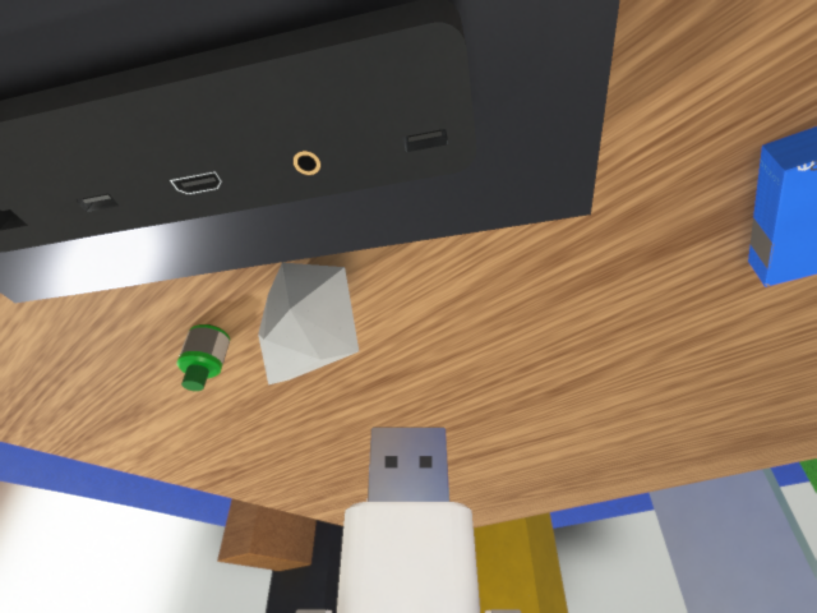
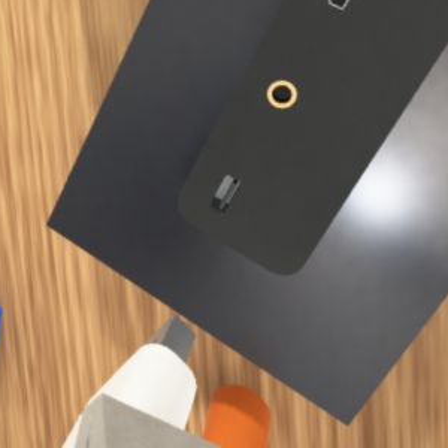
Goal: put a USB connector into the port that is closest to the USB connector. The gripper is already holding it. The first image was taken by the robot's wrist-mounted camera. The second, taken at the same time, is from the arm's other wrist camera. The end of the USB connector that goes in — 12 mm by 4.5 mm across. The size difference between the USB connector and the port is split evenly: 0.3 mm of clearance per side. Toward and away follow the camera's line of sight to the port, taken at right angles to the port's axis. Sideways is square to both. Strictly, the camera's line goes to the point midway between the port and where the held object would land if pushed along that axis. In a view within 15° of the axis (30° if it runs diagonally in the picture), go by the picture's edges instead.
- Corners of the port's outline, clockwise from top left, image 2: (226, 174), (241, 183), (222, 216), (208, 207)
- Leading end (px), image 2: (162, 346)
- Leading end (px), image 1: (408, 432)
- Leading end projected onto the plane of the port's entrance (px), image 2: (235, 185)
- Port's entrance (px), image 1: (425, 140)
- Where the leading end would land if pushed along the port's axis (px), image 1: (408, 139)
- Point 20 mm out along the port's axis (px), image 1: (427, 183)
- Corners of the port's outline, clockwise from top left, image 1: (402, 137), (445, 128), (448, 144), (405, 152)

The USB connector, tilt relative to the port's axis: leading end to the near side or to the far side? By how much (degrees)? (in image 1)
0.0°
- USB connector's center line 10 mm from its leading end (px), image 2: (144, 387)

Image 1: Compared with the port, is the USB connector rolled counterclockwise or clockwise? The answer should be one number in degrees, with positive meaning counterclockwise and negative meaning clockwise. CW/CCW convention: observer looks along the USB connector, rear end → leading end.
-11.8

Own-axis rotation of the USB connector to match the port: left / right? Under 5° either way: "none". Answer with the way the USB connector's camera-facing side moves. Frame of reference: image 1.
Left
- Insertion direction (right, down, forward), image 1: [0.00, -0.78, 0.63]
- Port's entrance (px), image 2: (224, 195)
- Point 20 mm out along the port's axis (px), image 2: (213, 217)
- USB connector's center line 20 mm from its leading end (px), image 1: (408, 572)
